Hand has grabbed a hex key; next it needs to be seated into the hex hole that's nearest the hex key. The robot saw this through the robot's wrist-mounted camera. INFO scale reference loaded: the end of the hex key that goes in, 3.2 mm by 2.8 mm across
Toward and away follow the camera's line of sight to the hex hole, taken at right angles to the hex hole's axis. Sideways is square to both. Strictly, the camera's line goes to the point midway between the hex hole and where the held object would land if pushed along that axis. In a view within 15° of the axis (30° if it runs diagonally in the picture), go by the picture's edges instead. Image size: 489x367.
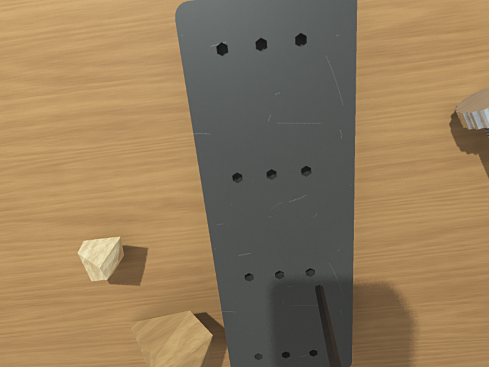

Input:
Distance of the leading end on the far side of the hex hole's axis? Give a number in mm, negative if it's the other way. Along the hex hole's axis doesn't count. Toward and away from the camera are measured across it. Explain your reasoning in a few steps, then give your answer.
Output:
Leading end at (318, 287), hex hole at (310, 272)
Gap along the axis ≈ 8.0 mm
Pushed straight in, it lands at (314, 274)
Its miss has a component of 3.2 px away from the camera
Scale that way ≈ 2.11 px/mm
Offset = 3.2 / 2.11 = 1.5 mm
So: 1.5
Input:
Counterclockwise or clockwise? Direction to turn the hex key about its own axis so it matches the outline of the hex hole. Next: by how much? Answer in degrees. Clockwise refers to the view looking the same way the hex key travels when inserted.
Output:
Unclear from this view: probably between 16° clockwise and 19° counterclockwise. I'd look again from closer, or from another side.
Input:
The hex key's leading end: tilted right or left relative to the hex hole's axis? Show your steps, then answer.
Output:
Leading end at (318, 287)
20 mm back along its center line: (328, 333)
If it were straight, that would be at (333, 329)
The difference has a component of 6.1 px left
At about 3.23 px/mm, that's 6.1 / 3.23 = 1.9 mm
Its tail end leans asin(1.9 / 20) = 5° that way, so its leading end points right
So: Right
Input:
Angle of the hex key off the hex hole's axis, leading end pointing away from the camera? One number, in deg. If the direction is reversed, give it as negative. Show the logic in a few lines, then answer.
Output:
If it were straight, the hex key would be seen about 40° from end-on
It's seen about 44° from end-on
Its tail end leans 44 - 40 = 4° away from the camera, so its leading end points toward the camera
So: -4
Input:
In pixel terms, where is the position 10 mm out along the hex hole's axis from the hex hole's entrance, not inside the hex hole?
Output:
(315, 288)
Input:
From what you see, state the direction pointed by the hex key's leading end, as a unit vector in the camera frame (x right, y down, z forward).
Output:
[0.08, -0.40, 0.91]
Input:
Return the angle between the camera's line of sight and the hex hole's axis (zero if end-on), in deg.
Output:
37°
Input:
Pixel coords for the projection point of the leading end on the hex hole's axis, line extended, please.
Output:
(314, 285)
